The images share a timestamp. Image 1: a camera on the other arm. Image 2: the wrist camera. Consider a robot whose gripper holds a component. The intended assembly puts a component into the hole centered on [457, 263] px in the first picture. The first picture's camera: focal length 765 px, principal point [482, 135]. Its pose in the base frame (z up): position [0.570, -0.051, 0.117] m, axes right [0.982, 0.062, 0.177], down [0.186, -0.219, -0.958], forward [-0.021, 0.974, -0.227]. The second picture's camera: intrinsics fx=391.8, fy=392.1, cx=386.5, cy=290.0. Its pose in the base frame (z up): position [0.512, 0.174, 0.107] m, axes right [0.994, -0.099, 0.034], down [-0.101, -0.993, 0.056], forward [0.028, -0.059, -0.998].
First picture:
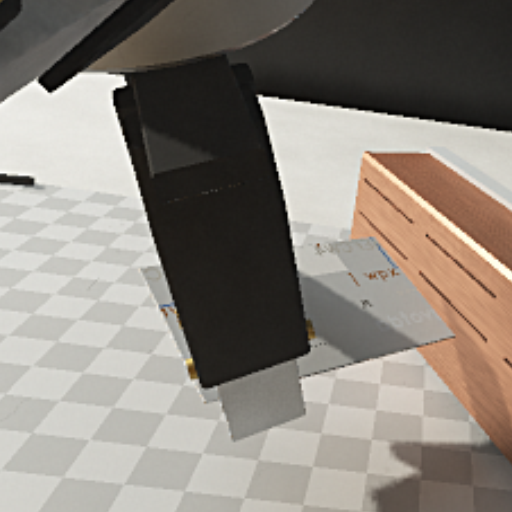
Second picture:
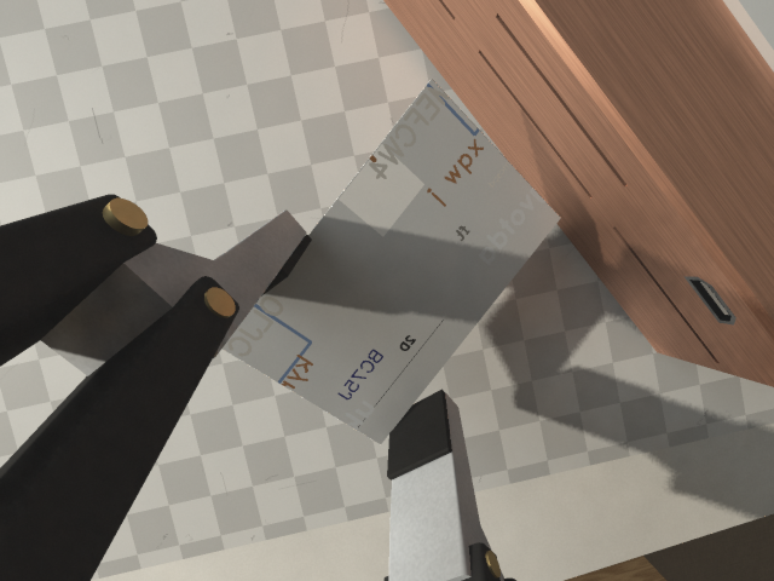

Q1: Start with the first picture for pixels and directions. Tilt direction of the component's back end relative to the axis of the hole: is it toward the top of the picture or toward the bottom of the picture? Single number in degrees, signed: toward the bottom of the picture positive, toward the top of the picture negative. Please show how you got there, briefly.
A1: Tip at [412, 284]
50 mm back along its center line: [285, 308]
If it were straight, that would be at [272, 294]
The difference has a component of 14.0 px toward the bottom of the picture
At about 3.21 px/mm, that's 14.0 / 3.21 = 4.4 mm
Its back end leans asin(4.4 / 50) = 5° that way, so its tip points toward the top of the picture
So: 5

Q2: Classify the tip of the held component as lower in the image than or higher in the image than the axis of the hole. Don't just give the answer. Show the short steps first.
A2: Tip at [412, 284], hole at [457, 263]
Gap along the axis ≈ 17.4 mm
Pushed straight in, it lands at [454, 280]
Its miss has a component of 17.0 px toward the bottom of the picture
Scale that way ≈ 2.76 px/mm
Offset = 17.0 / 2.76 = 6.2 mm
So: Lower

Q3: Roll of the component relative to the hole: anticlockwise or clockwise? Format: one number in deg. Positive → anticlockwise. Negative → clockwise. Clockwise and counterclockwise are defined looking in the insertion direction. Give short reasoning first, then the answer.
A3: Across its tip, its midline runs from [376, 239] to [452, 333]
Matched to the hole, that would run from [371, 255] to [458, 316]
So it's rolled about 16° clockwise
So: -16

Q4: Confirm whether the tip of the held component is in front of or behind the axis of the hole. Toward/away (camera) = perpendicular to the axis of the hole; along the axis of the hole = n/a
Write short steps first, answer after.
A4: The first picture: tip at [412, 284], hole at [457, 263]
The second picture: tip at [501, 153], hole at [562, 102]
Let g be the gap along the axis, d the offset away from the first picture's camera, and s the offset downward in the first picture
s ≈ 6.2 mm
In the first picture it looks 16.6 mm out along the axis: 0.87 g + 0.49 d - 0.01 s = 16.6
In the second picture it looks 0.2 mm across the axis (down is positive): -0.88 d + 0.48 s = 0.2
Solving: g = 17.4 mm, d = 3.2 mm
So: Behind

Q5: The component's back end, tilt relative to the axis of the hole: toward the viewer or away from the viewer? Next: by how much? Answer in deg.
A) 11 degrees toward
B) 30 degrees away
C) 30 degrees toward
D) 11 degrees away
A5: A

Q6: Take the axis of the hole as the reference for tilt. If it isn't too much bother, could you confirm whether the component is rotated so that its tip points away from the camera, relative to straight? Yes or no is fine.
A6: Yes
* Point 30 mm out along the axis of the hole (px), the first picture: [382, 268]
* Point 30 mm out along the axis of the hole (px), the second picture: [471, 177]
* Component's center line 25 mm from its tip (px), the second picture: [444, 225]
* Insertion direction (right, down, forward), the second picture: [0.77, -0.64, -0.01]
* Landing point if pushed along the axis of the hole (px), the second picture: [550, 113]
